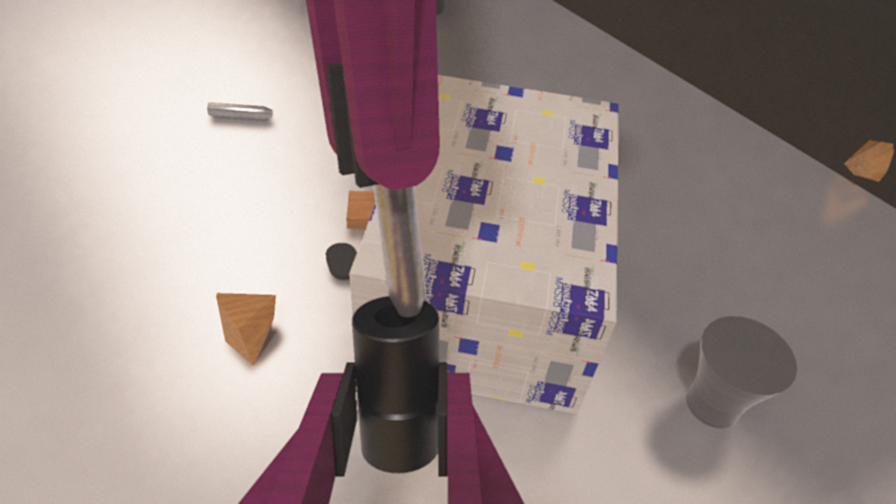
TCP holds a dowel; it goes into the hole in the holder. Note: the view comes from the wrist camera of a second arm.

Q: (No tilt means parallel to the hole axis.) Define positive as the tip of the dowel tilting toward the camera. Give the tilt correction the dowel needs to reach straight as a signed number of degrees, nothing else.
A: -4
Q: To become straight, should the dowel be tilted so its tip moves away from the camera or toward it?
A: It should be tilted so its tip moves away from the camera.
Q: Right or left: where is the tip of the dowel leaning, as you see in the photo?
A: right
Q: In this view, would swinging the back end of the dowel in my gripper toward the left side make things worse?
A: Yes
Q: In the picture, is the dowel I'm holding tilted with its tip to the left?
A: No
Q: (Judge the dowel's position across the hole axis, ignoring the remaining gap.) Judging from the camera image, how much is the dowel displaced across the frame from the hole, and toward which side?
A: 3.2 mm toward the right
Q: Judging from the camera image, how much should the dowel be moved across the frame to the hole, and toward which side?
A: 3.2 mm toward the left
